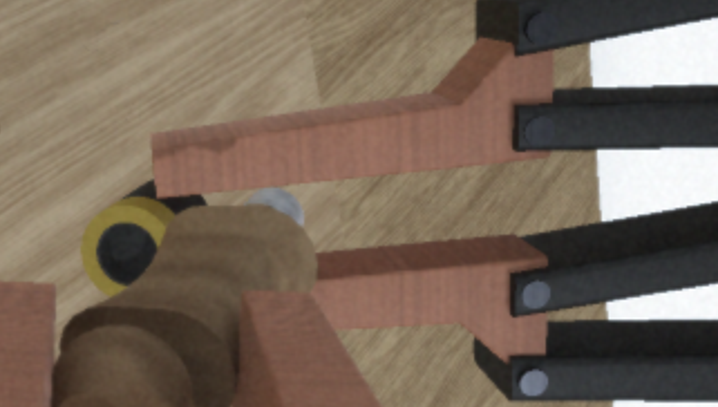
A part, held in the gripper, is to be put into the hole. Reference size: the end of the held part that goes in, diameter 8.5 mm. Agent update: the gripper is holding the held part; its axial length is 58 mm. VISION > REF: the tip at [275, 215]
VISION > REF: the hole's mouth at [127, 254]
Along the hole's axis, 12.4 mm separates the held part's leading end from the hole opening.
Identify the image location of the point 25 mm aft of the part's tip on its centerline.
[209, 292]
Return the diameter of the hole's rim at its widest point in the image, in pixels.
61
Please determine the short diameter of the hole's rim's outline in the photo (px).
56
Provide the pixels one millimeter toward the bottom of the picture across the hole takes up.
6.1
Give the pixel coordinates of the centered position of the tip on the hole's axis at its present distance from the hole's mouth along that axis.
[101, 275]
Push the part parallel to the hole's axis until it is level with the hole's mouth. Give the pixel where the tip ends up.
[292, 196]
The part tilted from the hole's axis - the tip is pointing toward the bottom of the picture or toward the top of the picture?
up
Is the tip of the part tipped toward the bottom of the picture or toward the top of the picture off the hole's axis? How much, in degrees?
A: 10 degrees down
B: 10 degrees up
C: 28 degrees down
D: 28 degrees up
B
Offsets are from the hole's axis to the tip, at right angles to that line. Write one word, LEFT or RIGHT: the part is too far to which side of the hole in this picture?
RIGHT
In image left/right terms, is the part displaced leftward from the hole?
No
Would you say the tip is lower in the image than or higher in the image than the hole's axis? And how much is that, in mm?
11.2 mm higher
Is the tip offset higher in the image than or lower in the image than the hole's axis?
higher
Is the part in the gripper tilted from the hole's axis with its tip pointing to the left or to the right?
right
